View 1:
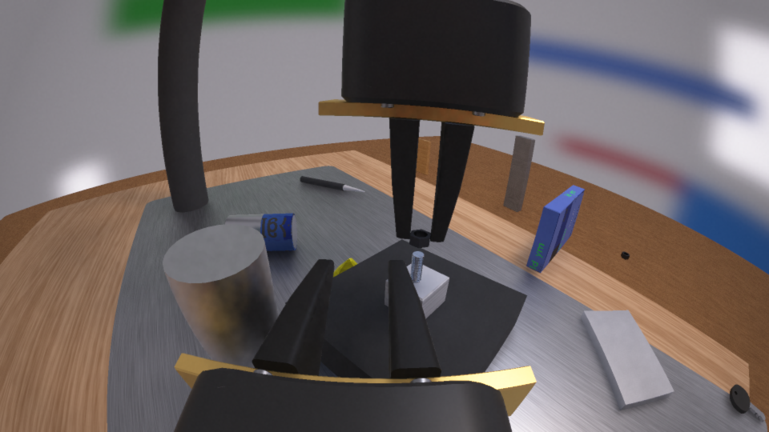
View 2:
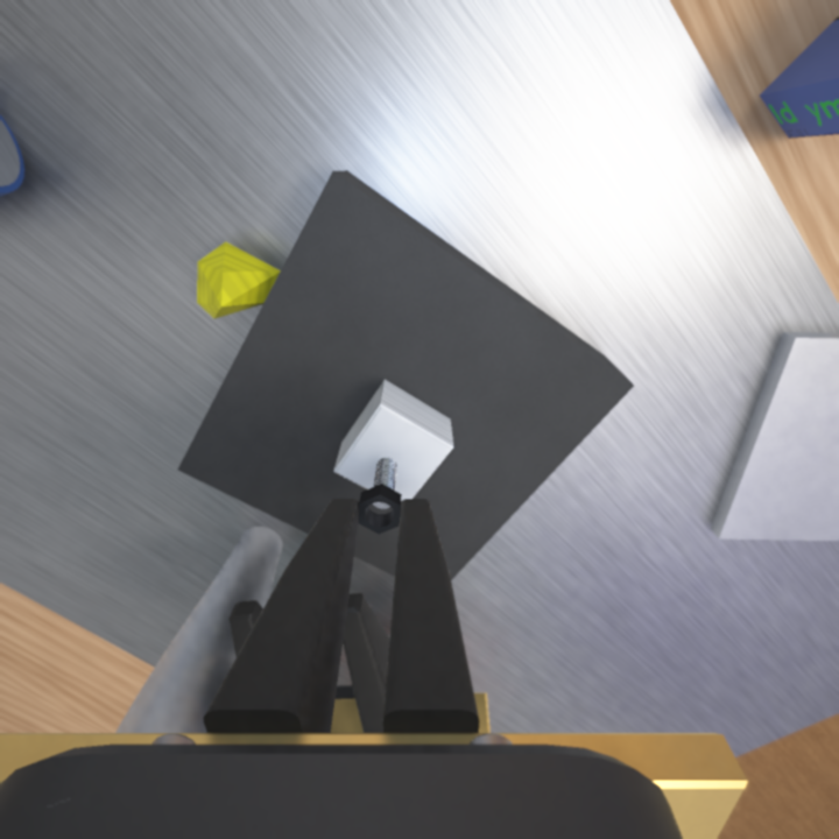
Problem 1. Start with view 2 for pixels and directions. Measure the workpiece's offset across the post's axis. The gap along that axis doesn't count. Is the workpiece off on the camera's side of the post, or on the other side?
the camera's side
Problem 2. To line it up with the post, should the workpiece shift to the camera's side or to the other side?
the other side
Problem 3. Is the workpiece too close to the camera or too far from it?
Too close
